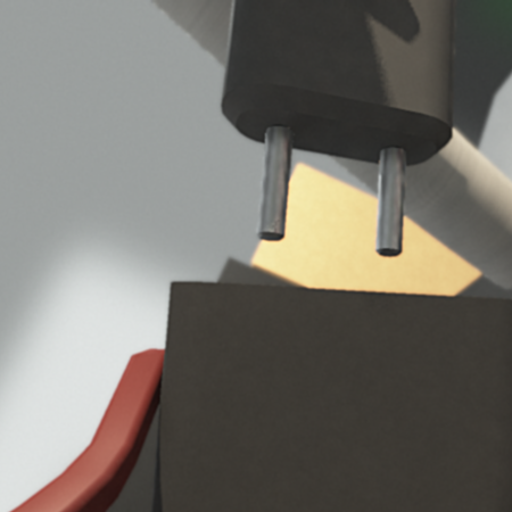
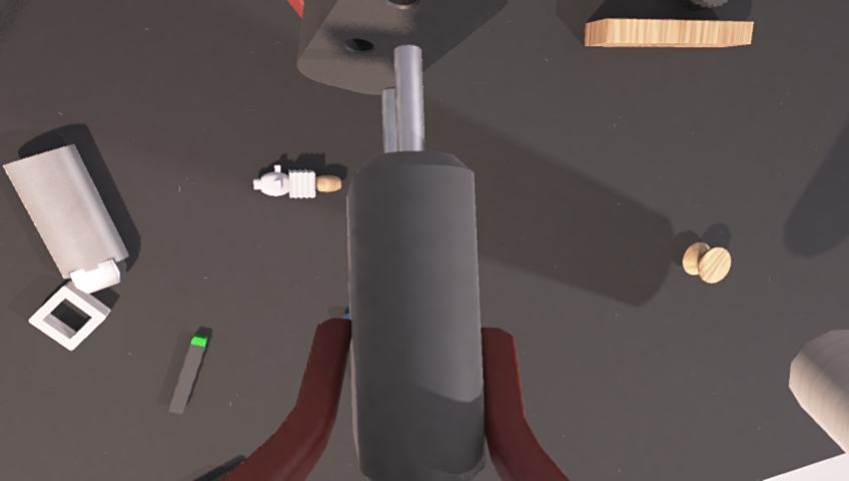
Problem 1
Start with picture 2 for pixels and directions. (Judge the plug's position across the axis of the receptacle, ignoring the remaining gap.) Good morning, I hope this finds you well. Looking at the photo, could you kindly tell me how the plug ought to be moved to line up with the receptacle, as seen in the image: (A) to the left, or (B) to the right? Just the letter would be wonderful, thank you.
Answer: A
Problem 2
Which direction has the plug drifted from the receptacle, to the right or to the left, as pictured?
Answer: It has drifted to the right.
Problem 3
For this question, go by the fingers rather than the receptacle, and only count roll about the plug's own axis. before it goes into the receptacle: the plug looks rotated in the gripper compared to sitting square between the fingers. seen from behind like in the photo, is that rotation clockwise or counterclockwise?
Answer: clockwise
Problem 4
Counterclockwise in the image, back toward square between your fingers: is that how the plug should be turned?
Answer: Yes
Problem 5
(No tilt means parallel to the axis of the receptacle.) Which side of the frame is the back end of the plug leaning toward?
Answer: Right
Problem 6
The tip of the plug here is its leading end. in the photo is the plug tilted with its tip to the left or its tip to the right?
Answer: left
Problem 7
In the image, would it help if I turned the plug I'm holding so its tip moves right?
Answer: Yes
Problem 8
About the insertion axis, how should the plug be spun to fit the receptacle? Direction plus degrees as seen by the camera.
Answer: CW 17°
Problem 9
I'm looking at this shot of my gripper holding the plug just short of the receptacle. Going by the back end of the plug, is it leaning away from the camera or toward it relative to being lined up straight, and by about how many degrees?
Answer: Away from the camera, 3°
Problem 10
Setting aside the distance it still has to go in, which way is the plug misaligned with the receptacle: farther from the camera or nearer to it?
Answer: Farther
